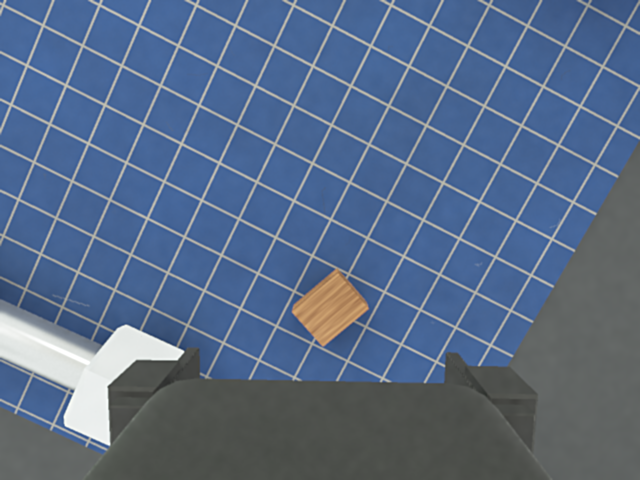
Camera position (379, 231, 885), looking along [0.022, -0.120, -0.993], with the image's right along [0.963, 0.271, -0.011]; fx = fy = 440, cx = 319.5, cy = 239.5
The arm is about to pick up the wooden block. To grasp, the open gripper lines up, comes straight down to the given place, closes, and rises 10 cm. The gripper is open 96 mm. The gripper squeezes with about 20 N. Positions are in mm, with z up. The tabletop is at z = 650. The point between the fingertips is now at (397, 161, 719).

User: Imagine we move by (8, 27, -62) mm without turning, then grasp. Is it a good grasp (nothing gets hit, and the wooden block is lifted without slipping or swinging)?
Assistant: No
